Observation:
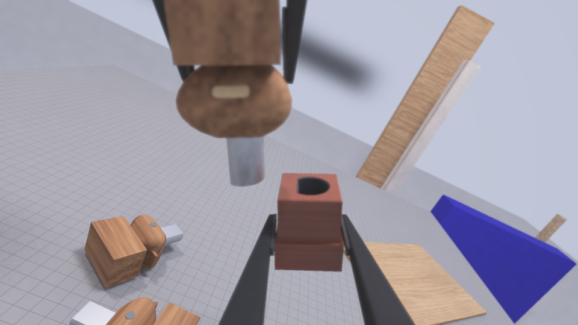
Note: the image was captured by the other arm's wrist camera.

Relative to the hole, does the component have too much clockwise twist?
No.
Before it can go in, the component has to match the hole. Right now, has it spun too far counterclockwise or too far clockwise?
counterclockwise
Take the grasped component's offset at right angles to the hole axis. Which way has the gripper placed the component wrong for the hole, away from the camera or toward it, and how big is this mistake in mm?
Toward the camera, 8.6 mm.
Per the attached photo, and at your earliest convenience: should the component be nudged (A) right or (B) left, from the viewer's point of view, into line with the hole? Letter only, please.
A
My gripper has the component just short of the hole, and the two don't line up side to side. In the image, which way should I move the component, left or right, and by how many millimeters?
Right, 25.2 mm
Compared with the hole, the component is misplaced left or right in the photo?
Left
